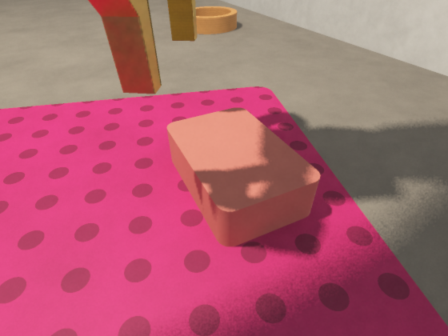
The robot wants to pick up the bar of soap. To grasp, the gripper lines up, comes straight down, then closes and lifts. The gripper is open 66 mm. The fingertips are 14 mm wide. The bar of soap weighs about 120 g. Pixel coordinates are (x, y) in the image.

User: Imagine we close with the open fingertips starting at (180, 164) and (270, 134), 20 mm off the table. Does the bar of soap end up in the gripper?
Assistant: Yes
